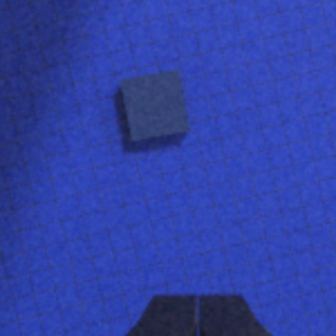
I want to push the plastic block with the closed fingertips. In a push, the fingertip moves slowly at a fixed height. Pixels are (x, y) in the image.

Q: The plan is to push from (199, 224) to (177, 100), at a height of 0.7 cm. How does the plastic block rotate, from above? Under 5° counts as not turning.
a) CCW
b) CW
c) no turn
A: a
